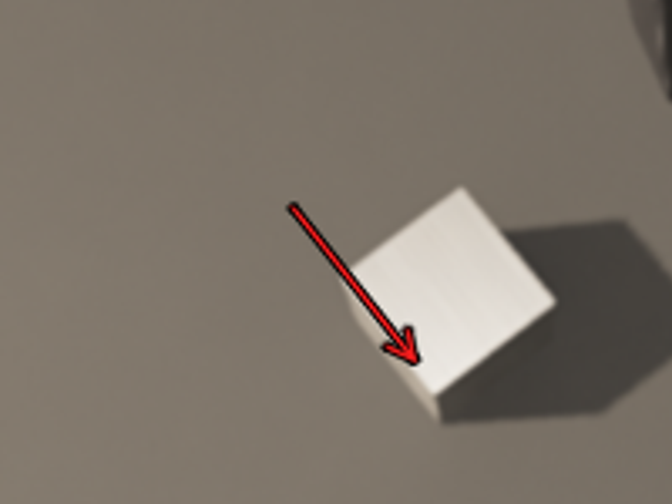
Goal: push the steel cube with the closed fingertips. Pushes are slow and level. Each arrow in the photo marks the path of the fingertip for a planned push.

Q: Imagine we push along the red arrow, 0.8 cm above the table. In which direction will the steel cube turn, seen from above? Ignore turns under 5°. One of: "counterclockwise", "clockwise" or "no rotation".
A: counterclockwise
